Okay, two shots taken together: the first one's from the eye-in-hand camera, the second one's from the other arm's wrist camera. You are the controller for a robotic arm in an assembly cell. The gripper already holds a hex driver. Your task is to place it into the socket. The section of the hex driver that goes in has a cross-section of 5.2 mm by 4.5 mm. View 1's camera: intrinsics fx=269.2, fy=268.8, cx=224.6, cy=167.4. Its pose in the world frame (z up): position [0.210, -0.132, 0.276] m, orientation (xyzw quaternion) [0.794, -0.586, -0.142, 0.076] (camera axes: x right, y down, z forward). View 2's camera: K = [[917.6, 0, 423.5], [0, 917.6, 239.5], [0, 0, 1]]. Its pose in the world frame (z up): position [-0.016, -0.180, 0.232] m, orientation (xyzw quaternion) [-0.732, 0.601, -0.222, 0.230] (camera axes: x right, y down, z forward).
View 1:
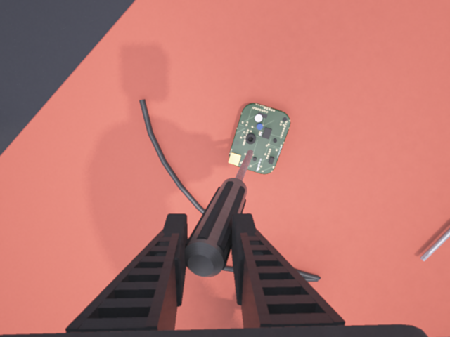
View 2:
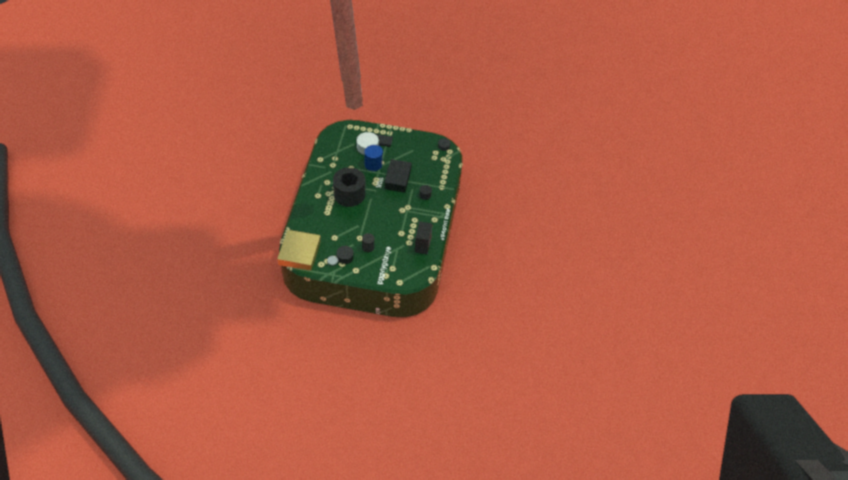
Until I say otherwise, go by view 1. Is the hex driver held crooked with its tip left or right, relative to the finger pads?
right
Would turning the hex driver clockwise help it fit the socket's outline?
Yes.
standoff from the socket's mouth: 35.6 mm
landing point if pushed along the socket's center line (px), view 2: (355, 189)
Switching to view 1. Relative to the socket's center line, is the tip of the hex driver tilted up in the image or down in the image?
up
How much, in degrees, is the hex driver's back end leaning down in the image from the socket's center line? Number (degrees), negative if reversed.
+3.5
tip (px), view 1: (250, 152)
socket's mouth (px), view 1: (250, 139)
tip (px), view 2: (354, 103)
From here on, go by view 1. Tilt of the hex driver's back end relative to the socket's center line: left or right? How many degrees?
left, 4.6°
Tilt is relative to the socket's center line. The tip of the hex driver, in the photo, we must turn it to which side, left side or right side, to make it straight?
left
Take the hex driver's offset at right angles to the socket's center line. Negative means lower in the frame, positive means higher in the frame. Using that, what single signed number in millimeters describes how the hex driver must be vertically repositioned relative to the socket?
+4.1 mm
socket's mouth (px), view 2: (349, 179)
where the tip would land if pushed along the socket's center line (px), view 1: (252, 143)
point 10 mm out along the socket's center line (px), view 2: (348, 157)
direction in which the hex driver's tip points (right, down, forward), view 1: [0.21, -0.34, 0.92]
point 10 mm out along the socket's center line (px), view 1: (250, 141)
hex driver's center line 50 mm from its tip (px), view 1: (241, 173)
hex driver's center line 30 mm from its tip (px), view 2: (343, 19)
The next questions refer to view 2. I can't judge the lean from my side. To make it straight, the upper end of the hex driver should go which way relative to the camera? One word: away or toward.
away
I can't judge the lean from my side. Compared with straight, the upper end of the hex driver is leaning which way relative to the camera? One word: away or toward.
toward
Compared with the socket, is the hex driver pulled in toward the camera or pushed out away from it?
Pulled in
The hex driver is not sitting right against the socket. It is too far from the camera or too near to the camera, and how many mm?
Too near to the camera, by 4.1 mm.
